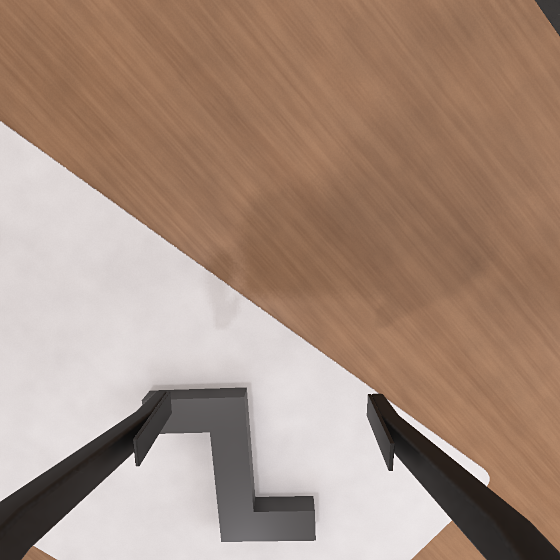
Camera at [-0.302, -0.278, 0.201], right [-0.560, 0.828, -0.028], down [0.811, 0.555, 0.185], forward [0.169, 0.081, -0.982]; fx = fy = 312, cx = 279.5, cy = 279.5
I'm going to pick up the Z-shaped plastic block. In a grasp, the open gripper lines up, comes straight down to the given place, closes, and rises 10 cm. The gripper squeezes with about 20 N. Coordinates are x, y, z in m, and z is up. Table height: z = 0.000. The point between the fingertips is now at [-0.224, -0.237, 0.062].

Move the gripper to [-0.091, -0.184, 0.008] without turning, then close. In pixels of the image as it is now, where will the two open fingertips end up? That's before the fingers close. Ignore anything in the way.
[169, 529] and [297, 532]

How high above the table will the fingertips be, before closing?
0.008 m

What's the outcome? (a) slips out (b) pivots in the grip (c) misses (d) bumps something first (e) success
d
